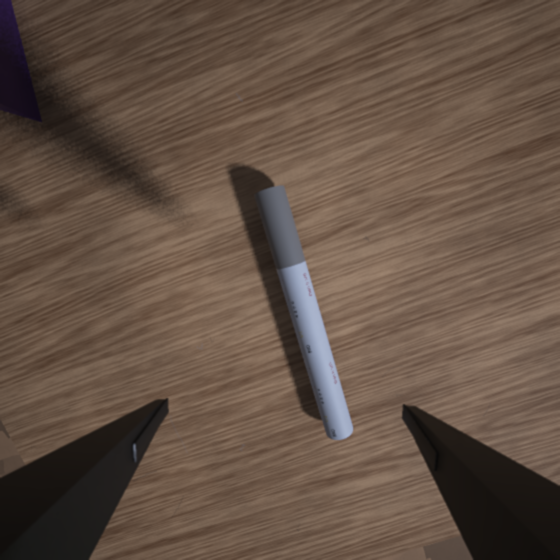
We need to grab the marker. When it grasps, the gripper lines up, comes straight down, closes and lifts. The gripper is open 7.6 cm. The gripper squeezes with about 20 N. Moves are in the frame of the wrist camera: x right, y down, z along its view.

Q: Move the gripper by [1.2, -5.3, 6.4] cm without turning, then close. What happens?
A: It's held firmly, and lifts cleanly.

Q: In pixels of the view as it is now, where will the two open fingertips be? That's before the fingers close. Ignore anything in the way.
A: [234, 258] and [376, 260]

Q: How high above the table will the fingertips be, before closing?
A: 0.6 cm

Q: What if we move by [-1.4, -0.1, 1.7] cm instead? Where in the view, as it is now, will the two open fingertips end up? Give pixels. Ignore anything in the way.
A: [148, 385] and [347, 390]

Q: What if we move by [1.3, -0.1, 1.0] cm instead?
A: [213, 391] and [425, 396]

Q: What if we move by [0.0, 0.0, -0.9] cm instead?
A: [157, 417] and [414, 424]

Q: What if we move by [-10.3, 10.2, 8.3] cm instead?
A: [49, 516] and [174, 521]
